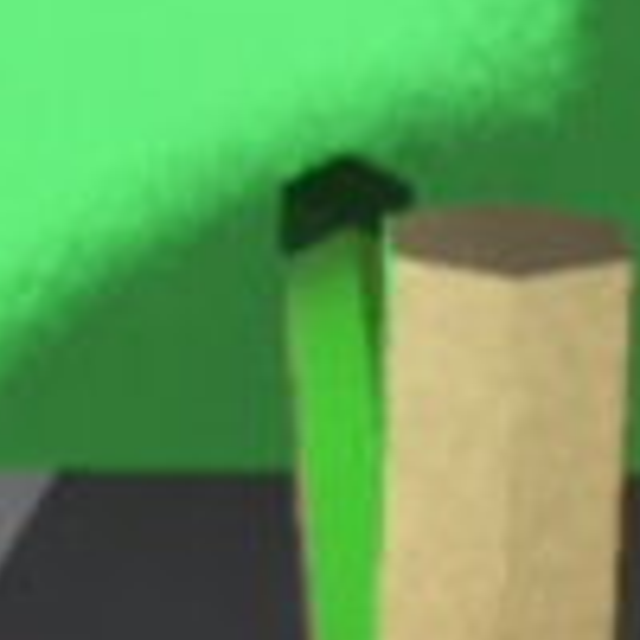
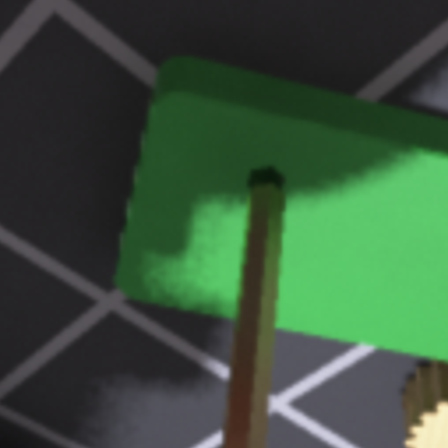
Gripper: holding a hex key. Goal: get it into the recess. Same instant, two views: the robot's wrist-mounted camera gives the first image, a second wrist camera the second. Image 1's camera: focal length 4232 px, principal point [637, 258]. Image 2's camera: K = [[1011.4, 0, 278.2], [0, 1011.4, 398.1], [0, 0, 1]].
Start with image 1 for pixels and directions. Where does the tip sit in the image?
[349, 292]
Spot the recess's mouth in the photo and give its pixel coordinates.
[345, 219]
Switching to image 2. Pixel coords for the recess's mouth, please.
[266, 181]
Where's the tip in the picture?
[266, 195]
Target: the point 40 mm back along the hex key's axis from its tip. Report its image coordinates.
[246, 409]
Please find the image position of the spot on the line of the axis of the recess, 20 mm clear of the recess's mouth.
[263, 269]
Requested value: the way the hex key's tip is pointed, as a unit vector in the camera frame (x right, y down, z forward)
[0.06, -0.83, 0.55]
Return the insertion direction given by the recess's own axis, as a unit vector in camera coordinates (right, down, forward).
[0.01, -0.78, 0.62]
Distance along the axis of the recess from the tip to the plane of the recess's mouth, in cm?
0.5 cm
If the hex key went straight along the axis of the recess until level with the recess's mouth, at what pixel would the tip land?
[267, 175]
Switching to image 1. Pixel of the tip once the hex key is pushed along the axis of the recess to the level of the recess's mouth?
[348, 247]
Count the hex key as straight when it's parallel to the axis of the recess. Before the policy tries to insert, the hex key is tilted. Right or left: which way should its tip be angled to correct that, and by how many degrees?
Right, 2 degrees
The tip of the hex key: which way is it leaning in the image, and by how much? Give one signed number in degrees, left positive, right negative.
2°
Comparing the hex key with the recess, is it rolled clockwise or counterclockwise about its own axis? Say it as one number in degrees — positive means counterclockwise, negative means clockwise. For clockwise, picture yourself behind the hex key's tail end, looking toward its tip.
-1
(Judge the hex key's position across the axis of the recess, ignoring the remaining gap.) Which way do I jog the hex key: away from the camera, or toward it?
toward
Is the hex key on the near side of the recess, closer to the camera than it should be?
No
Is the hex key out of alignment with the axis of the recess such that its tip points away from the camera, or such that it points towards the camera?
away
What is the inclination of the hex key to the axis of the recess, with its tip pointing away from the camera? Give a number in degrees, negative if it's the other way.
5
